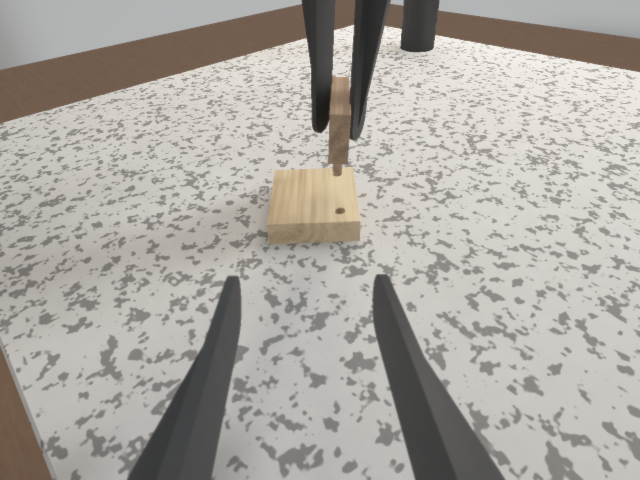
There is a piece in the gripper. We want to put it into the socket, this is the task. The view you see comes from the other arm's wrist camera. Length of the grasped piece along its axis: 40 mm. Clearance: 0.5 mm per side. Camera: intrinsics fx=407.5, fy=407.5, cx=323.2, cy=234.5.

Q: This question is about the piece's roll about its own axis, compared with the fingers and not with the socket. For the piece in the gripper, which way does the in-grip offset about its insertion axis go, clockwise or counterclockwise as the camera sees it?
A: counterclockwise
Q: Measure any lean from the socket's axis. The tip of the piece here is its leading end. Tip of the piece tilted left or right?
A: Left
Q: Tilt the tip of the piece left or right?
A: Right
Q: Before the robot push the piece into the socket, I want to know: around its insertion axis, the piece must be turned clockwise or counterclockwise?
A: Counterclockwise
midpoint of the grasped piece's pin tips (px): (337, 154)
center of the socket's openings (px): (338, 191)
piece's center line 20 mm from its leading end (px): (338, 125)
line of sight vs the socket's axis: 57°
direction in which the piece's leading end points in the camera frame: [-0.02, 0.78, 0.63]
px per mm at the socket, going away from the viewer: 0.8
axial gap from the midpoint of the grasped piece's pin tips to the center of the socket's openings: 2.84 cm
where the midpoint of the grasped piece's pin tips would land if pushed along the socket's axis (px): (338, 190)
